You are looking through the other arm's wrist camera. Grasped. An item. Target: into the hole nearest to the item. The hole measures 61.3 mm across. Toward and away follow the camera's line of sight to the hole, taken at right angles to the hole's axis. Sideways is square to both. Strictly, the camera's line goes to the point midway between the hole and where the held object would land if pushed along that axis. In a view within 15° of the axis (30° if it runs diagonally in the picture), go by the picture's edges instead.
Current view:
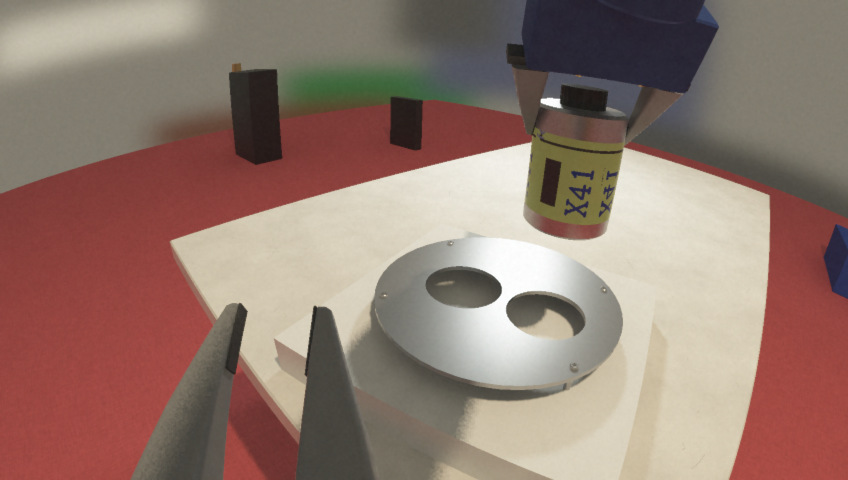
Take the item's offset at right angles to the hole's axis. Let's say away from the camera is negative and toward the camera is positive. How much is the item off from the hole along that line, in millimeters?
-2.5 mm
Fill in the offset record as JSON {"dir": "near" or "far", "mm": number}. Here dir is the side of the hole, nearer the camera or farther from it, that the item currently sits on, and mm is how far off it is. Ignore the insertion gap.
{"dir": "far", "mm": 2.5}
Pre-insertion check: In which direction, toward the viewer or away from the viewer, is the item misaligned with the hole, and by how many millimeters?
Away from the viewer, 2.5 mm
